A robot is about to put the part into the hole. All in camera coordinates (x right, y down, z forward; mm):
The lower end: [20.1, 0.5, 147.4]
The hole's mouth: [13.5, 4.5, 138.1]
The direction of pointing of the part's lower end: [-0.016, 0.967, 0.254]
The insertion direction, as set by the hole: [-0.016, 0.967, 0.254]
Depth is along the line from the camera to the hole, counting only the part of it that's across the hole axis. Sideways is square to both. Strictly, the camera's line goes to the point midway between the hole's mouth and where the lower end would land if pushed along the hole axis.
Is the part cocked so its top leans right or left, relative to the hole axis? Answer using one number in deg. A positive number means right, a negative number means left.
0
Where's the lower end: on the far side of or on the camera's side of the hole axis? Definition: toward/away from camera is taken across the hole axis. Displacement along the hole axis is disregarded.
far side
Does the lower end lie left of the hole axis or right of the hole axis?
right
